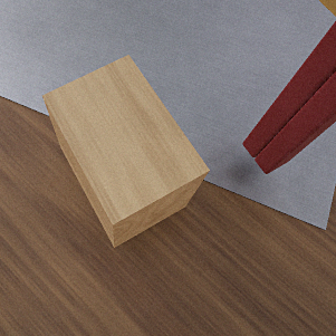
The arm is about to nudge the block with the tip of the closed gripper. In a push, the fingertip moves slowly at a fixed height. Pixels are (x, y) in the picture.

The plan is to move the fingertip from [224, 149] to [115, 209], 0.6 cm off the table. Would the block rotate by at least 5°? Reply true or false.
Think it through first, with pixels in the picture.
In the picture, it goes mostly left.
The center of mass is at [121, 157]. Projected to the push's height, it's at [120, 173].
The push's line passes below the center of mass.
Pushing left, below the center of mass, turns it clockwise.
Answer: true
